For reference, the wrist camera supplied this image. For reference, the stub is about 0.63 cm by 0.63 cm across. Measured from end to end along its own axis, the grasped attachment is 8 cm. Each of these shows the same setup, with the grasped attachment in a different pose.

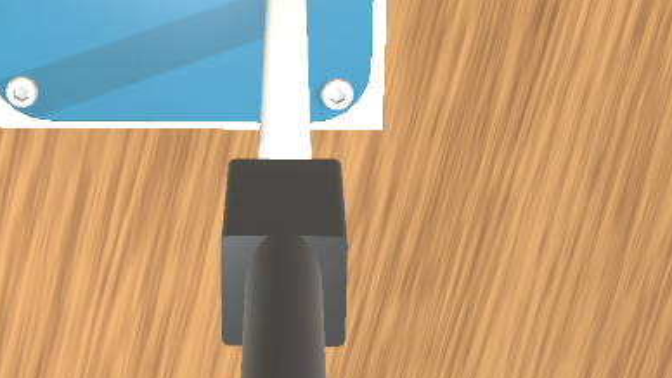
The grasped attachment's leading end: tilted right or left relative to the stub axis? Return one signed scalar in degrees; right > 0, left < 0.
0

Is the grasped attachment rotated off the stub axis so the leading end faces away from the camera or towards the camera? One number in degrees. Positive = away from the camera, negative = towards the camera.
0

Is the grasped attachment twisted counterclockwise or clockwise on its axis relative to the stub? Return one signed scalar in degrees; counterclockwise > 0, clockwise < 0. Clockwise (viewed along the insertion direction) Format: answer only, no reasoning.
0

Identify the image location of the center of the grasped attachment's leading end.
(284, 209)

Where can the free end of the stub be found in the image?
(284, 168)

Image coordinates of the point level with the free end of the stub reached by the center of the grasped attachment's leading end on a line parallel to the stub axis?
(284, 168)

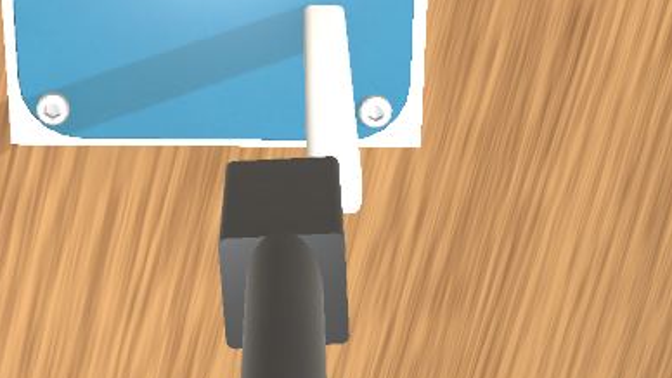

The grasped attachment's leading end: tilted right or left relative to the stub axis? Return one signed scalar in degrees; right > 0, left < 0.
0

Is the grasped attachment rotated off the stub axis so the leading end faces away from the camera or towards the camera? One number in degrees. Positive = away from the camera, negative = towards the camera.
0

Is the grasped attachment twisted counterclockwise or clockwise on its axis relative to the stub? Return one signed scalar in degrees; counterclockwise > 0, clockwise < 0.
4

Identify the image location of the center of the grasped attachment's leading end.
(285, 209)

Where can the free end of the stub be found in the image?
(334, 194)

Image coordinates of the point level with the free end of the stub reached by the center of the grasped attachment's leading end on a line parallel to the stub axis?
(285, 189)

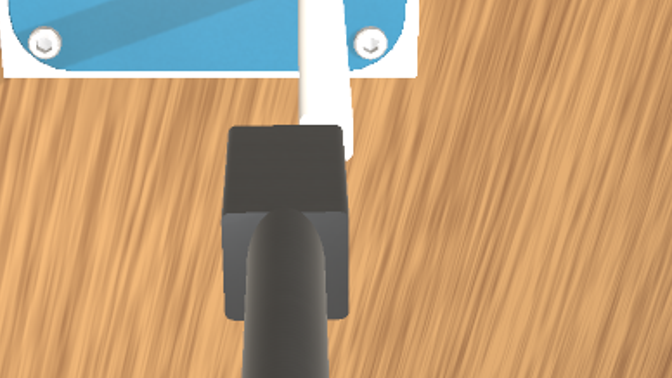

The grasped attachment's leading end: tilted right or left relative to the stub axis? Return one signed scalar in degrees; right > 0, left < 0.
0

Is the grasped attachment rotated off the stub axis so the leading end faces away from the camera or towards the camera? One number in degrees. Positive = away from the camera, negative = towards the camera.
0

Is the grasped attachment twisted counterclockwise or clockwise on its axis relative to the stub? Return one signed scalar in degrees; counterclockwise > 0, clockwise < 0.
1

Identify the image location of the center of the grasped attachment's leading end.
(286, 174)

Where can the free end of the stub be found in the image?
(326, 142)

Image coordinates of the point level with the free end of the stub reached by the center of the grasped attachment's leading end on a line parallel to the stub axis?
(286, 148)

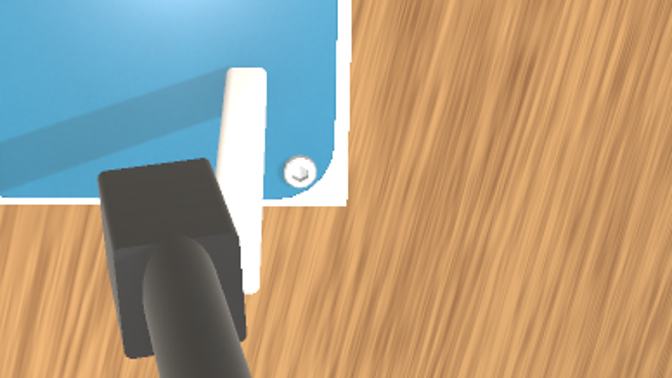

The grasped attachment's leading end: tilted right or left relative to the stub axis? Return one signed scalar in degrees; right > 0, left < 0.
-11

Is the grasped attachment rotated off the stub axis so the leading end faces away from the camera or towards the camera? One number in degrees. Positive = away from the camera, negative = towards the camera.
2

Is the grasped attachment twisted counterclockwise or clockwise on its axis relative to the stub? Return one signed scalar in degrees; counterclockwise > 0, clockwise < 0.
4

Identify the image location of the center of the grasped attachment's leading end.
(158, 214)

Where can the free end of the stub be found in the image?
(232, 275)

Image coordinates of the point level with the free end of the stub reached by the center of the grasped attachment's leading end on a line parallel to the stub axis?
(160, 205)

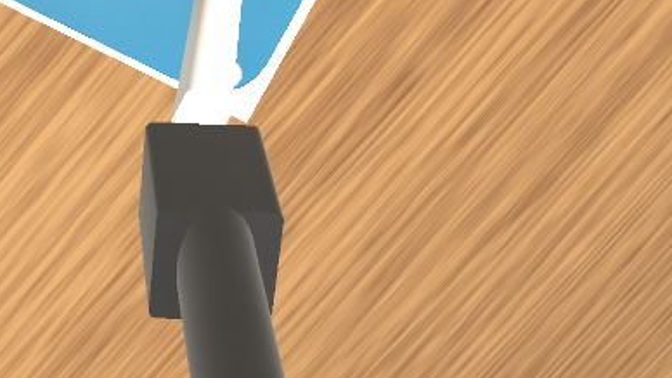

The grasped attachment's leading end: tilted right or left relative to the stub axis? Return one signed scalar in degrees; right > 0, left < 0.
-9

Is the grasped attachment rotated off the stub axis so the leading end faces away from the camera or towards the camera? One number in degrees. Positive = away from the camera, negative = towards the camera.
-3

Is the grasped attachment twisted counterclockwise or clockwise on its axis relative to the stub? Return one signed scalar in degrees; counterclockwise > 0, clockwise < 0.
22

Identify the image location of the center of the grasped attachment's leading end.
(198, 173)

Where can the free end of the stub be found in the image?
(200, 121)

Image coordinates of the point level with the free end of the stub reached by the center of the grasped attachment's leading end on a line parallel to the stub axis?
(207, 104)

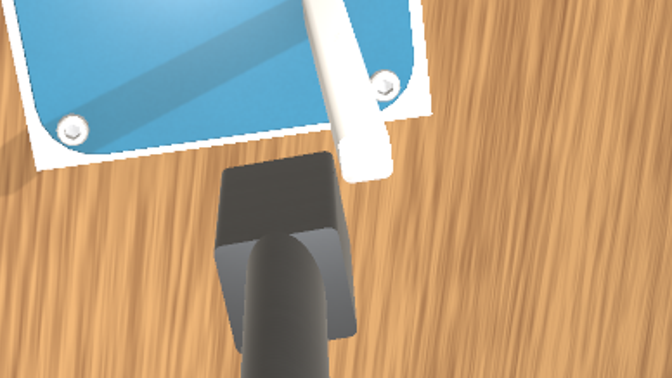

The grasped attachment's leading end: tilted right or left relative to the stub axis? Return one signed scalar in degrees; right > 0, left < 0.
4

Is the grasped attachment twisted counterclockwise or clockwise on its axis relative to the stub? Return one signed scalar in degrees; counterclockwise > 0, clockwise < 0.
4

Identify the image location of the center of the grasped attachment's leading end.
(286, 209)

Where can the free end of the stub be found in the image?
(367, 161)

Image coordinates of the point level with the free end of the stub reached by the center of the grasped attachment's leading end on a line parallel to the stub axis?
(280, 167)

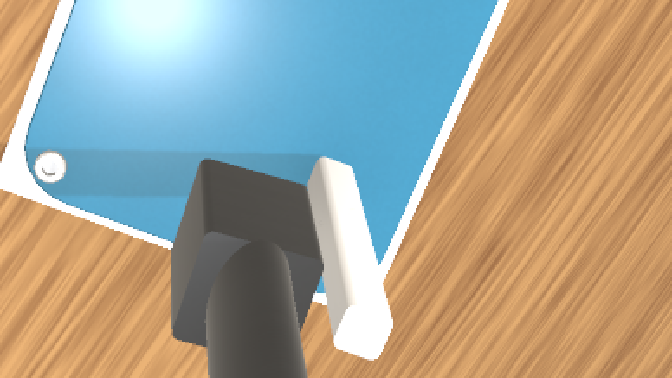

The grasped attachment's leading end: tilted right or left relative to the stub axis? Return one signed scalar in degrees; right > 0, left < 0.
-1

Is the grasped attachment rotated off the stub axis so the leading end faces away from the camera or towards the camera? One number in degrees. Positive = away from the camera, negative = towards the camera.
-5

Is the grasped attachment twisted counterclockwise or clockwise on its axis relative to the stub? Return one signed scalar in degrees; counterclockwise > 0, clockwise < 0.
4

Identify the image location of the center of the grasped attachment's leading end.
(239, 219)

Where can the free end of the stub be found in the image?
(364, 337)

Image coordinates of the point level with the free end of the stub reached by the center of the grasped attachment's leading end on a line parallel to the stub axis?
(238, 196)

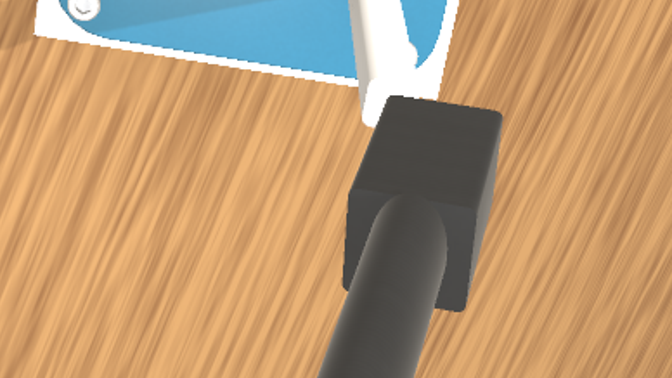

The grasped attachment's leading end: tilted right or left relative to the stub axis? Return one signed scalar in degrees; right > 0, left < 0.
16

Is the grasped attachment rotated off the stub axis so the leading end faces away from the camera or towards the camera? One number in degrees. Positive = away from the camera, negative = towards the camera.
-5

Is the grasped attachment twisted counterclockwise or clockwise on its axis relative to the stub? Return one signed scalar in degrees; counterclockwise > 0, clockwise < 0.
7

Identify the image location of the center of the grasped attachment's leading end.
(440, 151)

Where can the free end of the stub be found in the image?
(391, 109)

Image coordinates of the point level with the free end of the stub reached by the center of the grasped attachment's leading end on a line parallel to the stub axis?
(429, 106)
